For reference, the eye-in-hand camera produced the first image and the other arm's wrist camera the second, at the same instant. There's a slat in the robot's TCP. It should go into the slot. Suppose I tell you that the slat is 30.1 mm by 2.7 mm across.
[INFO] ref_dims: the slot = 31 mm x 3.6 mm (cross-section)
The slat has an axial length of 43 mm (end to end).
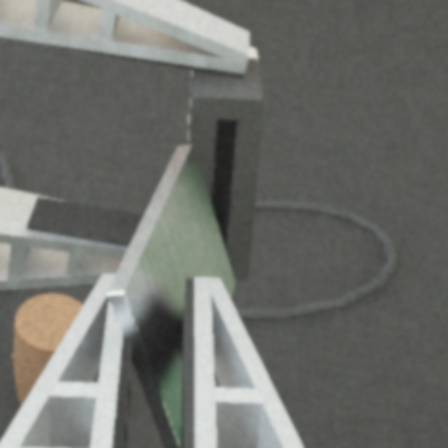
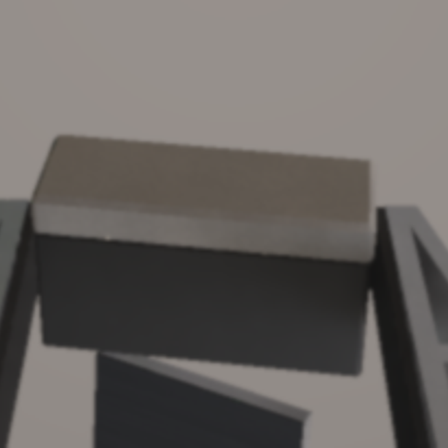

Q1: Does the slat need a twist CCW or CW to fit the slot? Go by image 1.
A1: It needs a 19° twist CW.
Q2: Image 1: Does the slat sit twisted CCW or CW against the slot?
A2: It sits twisted 19° CCW.
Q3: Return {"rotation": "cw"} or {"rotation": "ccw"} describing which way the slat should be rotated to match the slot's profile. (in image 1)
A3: {"rotation": "cw"}
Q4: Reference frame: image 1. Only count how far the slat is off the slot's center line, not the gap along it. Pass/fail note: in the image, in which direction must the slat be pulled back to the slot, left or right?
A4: Right
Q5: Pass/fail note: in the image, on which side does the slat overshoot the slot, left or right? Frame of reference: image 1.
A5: Left
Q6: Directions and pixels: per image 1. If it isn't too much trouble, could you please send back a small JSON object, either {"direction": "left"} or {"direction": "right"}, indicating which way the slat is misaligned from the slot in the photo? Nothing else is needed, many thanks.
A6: {"direction": "left"}
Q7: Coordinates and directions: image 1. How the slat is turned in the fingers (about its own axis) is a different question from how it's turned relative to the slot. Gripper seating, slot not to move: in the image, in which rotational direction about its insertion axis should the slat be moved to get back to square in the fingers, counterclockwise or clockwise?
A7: Clockwise
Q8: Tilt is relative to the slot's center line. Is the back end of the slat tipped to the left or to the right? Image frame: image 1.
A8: left
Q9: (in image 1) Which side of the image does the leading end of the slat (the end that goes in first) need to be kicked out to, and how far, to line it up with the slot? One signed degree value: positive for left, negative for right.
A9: 13°
